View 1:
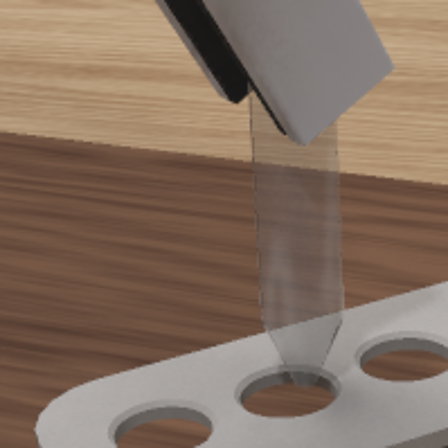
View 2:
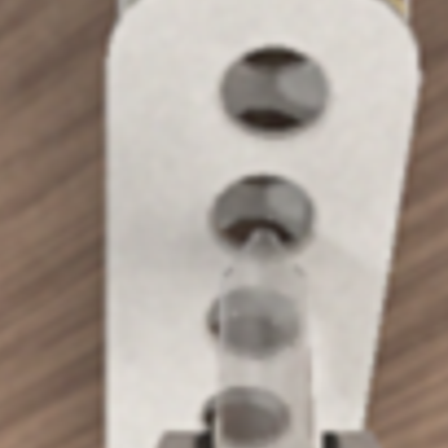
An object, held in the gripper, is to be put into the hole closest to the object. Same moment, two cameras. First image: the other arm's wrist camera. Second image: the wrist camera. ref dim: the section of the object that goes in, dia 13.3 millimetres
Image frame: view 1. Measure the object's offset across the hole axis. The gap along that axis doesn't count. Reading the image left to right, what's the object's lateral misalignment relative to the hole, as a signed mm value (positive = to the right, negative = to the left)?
+3 mm

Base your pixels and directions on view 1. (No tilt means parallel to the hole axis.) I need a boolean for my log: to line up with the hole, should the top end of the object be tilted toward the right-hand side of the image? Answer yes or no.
no

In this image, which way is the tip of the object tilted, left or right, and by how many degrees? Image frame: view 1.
Left, 2 degrees

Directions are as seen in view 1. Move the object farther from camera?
No

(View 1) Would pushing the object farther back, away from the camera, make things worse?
Yes
